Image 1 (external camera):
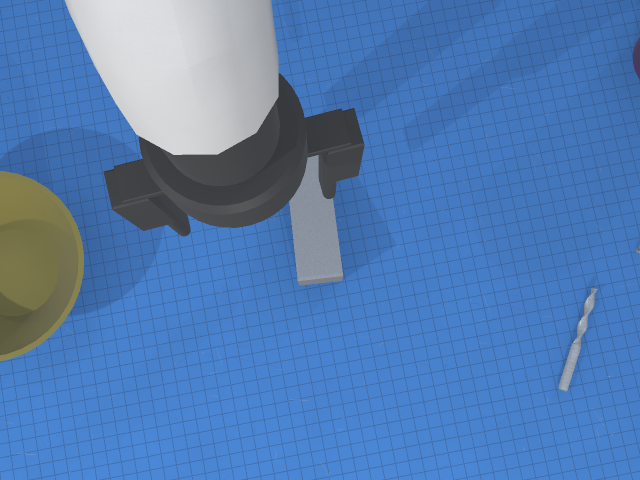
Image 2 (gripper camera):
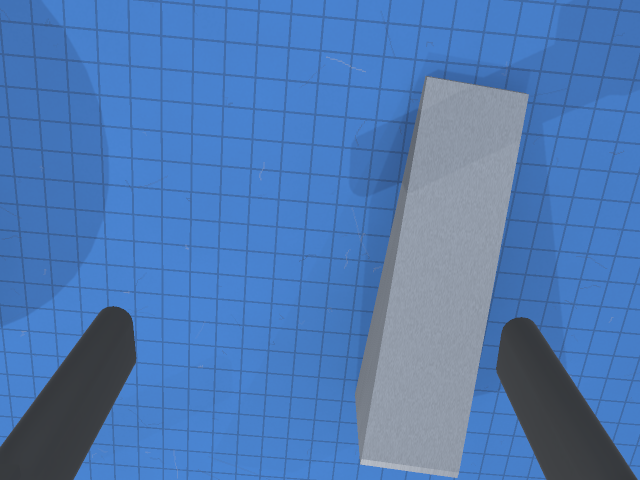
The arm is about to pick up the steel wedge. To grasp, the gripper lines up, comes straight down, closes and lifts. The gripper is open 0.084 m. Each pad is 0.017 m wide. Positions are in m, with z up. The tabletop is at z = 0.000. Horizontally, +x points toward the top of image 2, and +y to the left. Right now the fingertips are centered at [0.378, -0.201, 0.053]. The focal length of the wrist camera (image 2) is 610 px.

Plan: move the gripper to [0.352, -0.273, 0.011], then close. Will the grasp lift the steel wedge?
No.

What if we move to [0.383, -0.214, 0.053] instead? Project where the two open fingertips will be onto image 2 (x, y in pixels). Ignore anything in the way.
[187, 321] and [554, 331]

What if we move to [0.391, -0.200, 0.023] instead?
[158, 238] and [469, 247]
